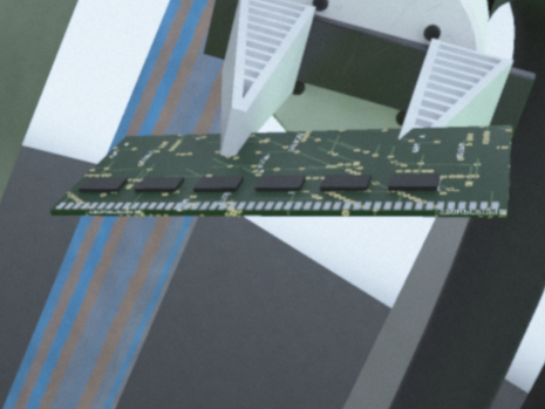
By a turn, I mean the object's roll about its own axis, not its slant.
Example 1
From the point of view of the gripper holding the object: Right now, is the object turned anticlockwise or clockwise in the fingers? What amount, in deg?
20° clockwise
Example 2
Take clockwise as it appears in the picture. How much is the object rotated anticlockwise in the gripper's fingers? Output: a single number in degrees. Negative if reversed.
20
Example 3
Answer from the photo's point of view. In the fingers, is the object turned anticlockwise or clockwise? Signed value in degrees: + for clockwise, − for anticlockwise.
-20
